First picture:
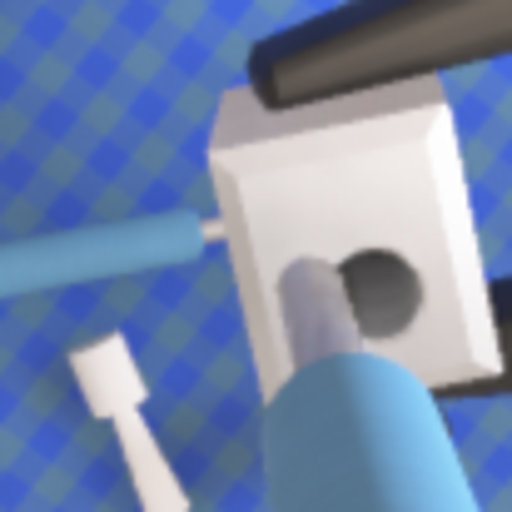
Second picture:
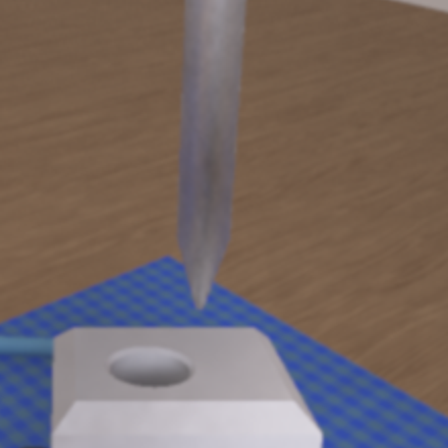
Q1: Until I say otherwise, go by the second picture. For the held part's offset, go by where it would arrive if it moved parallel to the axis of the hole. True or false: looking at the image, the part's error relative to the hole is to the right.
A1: True

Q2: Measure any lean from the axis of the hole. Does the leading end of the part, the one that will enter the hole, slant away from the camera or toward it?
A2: away

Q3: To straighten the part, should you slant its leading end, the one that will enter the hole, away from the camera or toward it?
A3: toward

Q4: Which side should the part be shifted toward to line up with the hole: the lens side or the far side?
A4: the lens side
